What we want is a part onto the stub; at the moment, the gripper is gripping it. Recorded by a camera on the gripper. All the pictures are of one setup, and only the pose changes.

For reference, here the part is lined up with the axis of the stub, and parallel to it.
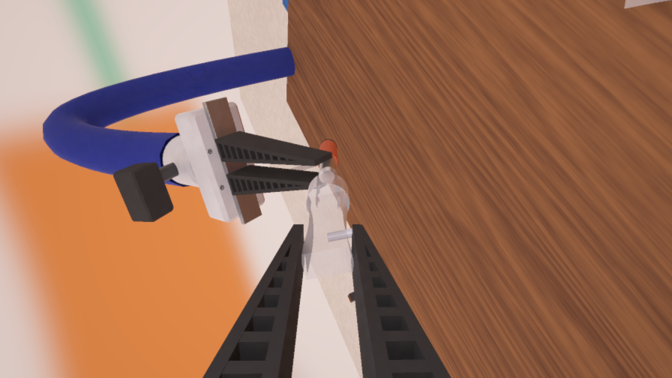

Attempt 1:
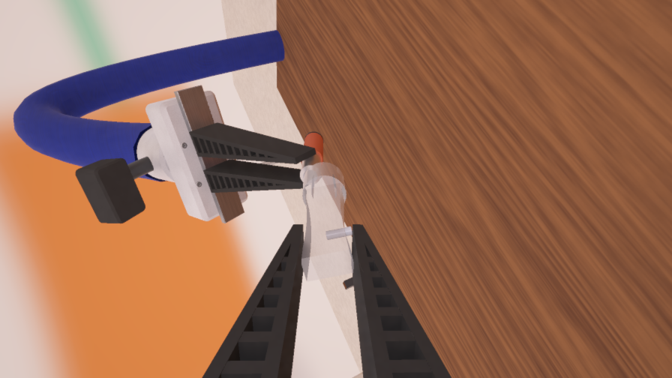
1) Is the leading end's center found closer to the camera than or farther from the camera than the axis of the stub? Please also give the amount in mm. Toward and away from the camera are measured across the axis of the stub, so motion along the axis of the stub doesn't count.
0 mm
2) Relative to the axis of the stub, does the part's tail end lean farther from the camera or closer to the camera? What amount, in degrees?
Farther, 4 deg
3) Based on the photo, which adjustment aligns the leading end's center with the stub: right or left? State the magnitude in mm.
Left, 8 mm
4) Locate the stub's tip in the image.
(310, 176)
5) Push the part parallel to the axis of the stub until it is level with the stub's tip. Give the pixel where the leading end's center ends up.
(323, 177)
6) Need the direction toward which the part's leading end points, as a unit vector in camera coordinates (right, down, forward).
[-0.05, -0.44, 0.90]

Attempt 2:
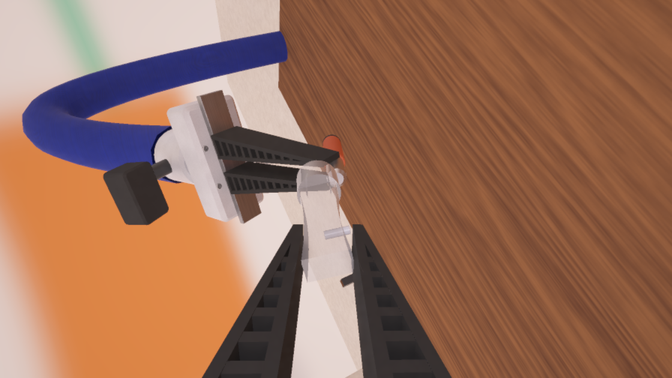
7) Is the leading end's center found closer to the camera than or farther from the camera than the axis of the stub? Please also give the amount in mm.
Closer, 7 mm
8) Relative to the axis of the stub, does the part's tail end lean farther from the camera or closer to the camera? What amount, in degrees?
Farther, 5 deg
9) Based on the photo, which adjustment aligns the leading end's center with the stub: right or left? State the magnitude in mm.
Right, 12 mm
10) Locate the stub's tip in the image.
(336, 179)
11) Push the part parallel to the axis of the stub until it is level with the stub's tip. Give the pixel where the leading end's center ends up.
(317, 170)
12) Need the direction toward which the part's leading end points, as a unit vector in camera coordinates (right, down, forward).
[-0.11, -0.46, 0.88]

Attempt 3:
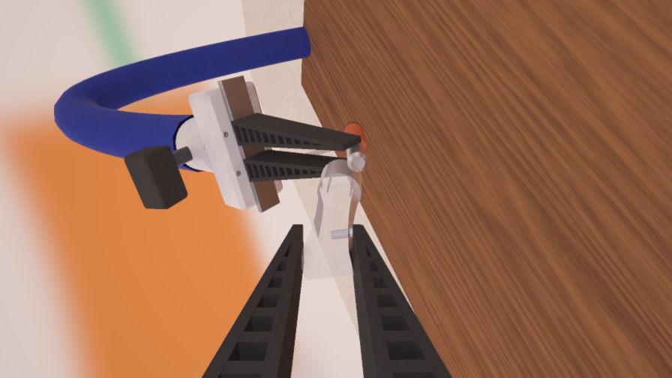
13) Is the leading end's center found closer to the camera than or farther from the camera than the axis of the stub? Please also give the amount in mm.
Farther, 5 mm
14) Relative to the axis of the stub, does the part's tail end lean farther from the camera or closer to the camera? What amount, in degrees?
Farther, 5 deg
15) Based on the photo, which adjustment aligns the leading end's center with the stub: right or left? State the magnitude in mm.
Right, 10 mm
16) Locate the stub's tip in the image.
(357, 163)
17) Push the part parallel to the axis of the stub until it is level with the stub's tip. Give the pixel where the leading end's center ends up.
(341, 172)
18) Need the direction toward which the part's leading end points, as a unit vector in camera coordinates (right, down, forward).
[0.09, -0.47, 0.88]

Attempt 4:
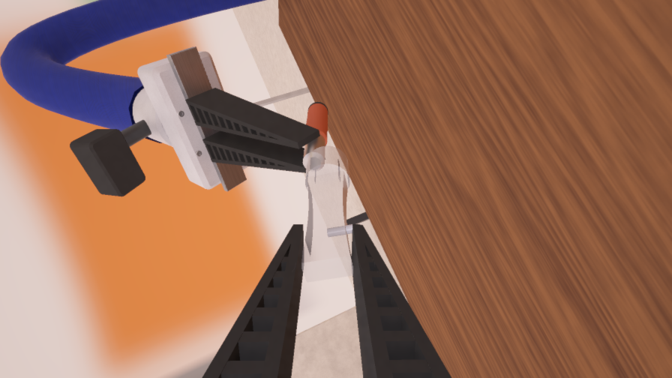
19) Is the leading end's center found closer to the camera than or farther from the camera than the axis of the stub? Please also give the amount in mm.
Closer, 1 mm
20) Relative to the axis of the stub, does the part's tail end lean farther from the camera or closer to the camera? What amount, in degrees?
Farther, 3 deg
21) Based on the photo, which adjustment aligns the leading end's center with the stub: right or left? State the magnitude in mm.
Left, 8 mm
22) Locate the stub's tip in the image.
(313, 163)
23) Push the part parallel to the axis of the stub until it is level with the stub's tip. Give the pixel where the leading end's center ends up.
(327, 163)
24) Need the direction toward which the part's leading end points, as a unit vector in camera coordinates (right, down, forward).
[-0.02, -0.58, 0.81]

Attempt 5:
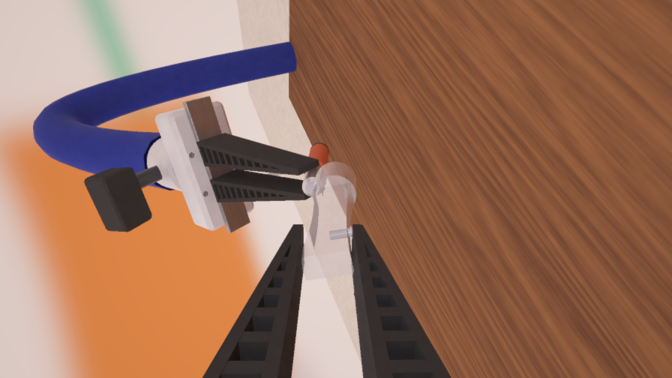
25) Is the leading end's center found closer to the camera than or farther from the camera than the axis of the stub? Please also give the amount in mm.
Closer, 7 mm
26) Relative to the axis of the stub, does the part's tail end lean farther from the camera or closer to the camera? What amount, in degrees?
Farther, 6 deg
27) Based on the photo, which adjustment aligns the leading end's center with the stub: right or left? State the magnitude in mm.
Left, 13 mm
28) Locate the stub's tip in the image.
(312, 188)
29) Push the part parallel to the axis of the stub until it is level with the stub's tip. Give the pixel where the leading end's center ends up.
(335, 179)
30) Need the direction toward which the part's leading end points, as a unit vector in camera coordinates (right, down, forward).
[0.04, -0.44, 0.89]

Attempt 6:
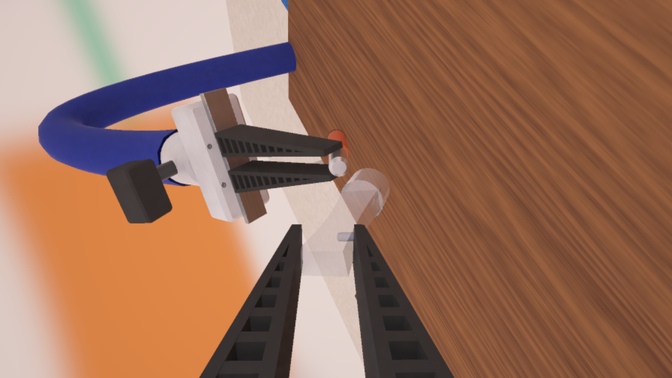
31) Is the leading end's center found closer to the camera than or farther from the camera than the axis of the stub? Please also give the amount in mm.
Farther, 11 mm
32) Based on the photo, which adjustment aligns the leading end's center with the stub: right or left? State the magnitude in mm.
Left, 14 mm
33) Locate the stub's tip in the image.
(339, 167)
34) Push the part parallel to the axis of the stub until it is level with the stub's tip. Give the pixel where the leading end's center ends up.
(367, 179)
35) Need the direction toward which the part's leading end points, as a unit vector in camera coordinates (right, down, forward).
[0.32, -0.38, 0.87]

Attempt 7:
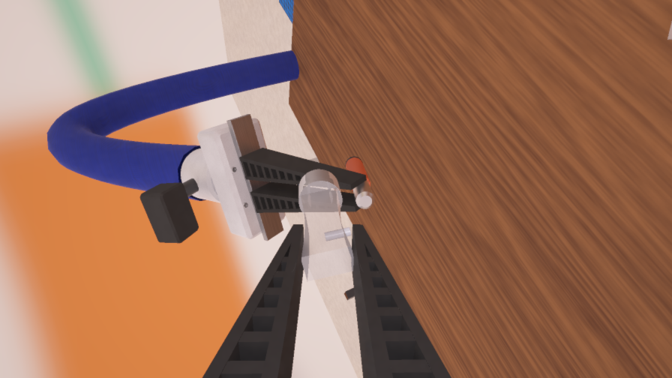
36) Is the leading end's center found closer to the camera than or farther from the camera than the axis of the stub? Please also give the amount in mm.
Closer, 22 mm
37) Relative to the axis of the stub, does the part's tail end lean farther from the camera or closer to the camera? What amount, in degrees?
Farther, 2 deg
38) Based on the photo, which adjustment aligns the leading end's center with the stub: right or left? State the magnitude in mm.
Right, 26 mm
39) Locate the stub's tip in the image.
(365, 201)
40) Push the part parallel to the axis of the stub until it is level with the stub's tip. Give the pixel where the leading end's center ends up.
(318, 176)
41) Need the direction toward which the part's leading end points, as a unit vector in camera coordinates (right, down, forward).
[-0.09, -0.38, 0.92]
